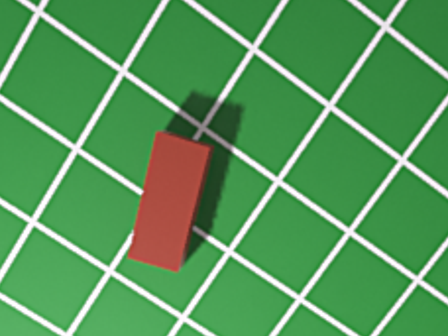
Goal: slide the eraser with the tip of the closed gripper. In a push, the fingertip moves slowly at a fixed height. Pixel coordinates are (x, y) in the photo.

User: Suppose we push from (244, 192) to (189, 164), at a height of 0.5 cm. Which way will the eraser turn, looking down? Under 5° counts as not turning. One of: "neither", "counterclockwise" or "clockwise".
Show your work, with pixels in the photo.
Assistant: In the photo, it goes mostly left.
The center of mass is at (170, 201).
The push's line passes above the center of mass.
Pushing left, above the center of mass, turns it counterclockwise.
Answer: counterclockwise
